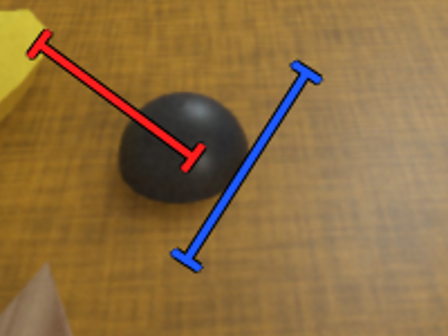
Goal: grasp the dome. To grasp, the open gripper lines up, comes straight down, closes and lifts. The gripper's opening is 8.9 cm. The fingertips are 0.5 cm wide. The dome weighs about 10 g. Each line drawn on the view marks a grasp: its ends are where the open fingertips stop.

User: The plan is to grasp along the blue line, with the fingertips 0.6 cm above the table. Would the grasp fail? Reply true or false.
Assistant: true
